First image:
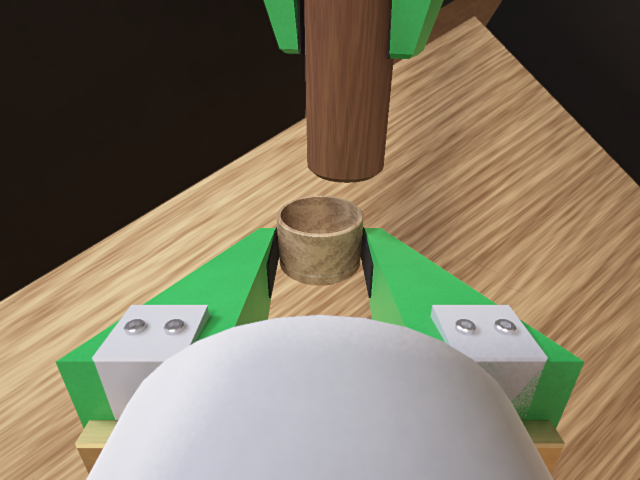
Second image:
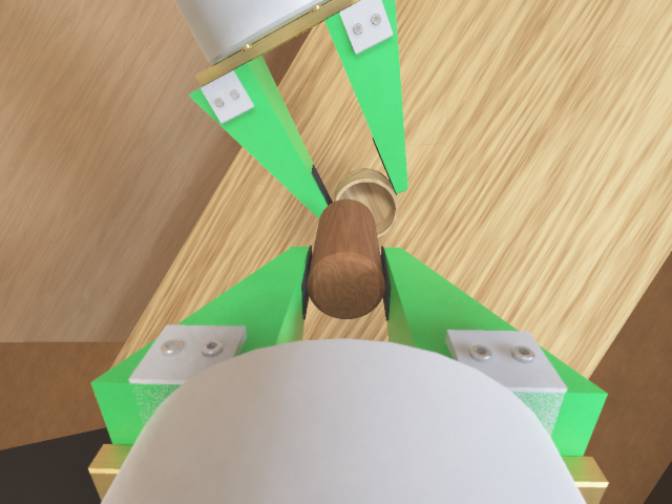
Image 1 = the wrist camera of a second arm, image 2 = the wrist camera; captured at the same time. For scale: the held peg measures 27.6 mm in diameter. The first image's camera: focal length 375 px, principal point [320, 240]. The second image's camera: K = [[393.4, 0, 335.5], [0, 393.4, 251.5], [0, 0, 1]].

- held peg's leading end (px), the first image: [345, 170]
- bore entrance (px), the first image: [319, 213]
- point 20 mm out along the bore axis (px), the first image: [319, 166]
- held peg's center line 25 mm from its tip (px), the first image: [347, 98]
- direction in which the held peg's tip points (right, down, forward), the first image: [0.00, 0.85, 0.53]
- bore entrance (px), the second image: [365, 210]
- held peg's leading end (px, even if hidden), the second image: [346, 224]
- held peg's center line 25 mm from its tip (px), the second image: [346, 245]
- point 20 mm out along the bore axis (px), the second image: [367, 224]
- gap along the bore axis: 20.3 mm
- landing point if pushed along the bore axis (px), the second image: [347, 210]
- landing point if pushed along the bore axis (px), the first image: [343, 218]
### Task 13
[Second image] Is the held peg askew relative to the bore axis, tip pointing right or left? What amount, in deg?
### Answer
0.0°
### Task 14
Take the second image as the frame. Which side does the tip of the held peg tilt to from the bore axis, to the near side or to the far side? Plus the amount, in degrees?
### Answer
0.0°
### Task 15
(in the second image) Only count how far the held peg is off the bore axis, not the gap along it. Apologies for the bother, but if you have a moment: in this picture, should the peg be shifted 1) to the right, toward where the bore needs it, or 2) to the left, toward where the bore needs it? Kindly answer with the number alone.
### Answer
1
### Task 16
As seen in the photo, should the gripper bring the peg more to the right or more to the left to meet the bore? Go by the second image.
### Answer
It should bring it more to the right.
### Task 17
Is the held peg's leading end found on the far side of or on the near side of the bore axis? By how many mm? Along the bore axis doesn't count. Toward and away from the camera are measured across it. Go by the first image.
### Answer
4.0 mm to the near side
